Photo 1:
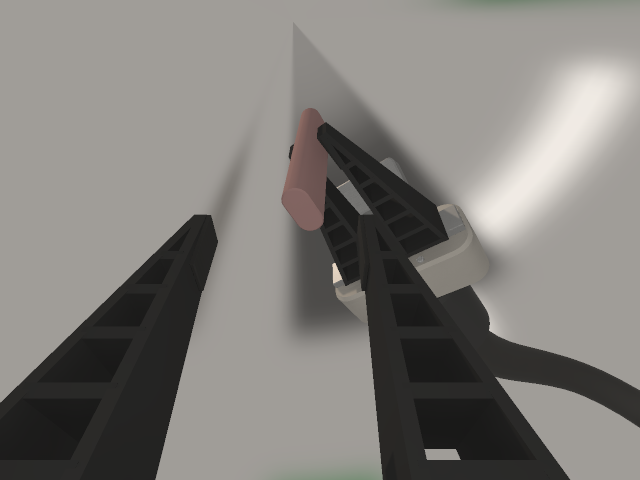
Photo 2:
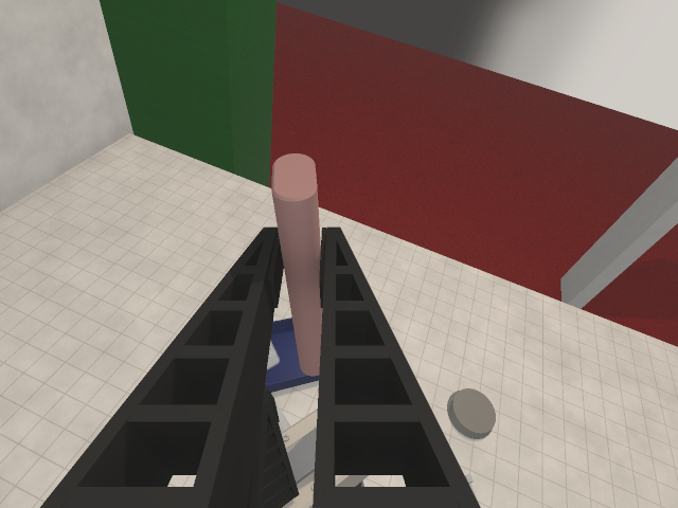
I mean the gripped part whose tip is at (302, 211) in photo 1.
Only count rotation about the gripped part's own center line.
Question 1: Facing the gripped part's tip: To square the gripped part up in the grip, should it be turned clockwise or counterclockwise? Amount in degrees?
6 degrees counterclockwise
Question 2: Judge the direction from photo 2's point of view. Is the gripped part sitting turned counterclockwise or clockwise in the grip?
counterclockwise
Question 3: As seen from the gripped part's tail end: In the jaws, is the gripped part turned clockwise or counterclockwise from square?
counterclockwise
